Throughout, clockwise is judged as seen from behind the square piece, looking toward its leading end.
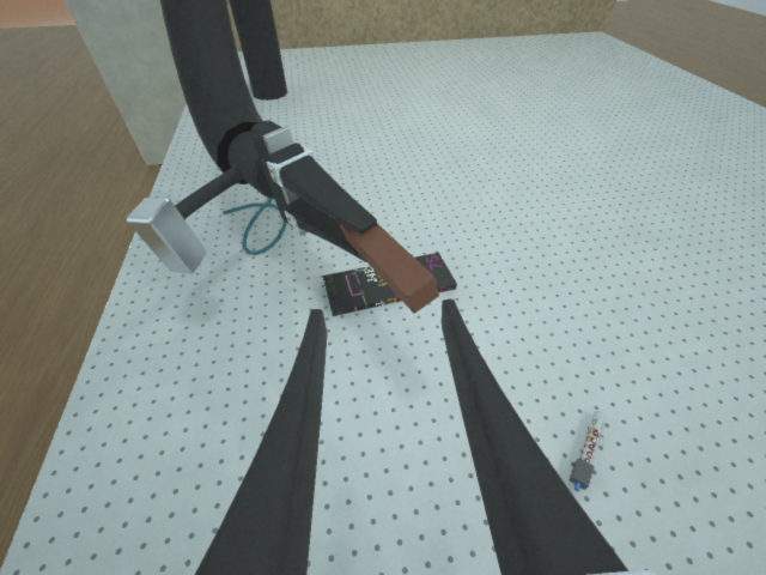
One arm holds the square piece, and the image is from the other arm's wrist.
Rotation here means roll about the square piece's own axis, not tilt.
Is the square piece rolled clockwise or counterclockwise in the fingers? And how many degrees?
10.5 degrees clockwise
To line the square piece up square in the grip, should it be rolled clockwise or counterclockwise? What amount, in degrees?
10.5 degrees counterclockwise
